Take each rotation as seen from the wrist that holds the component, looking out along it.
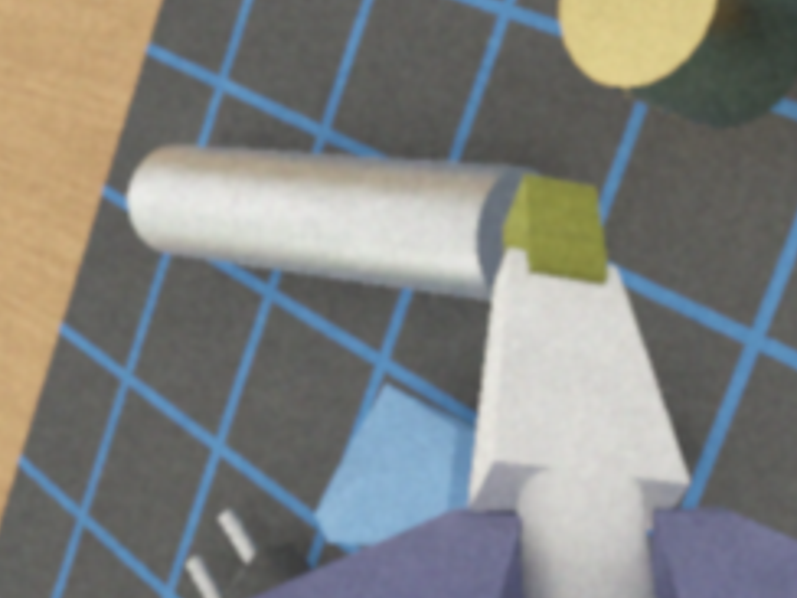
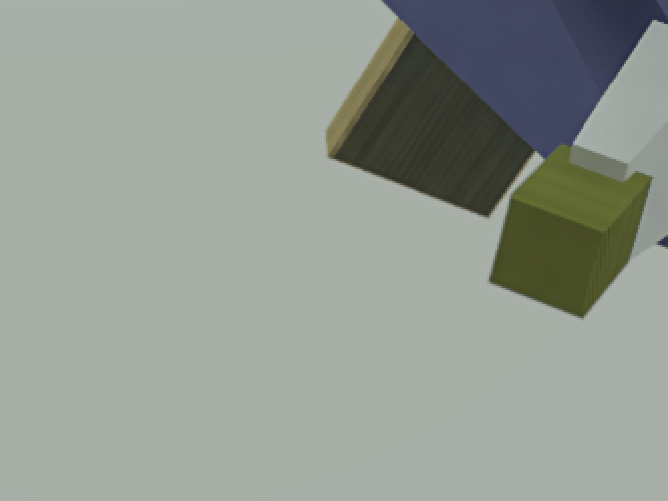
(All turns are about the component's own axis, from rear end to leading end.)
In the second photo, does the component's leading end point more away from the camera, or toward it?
toward
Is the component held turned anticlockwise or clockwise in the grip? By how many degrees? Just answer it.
19.3 degrees clockwise
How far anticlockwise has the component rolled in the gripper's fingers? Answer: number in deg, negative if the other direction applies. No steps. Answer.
-19.3
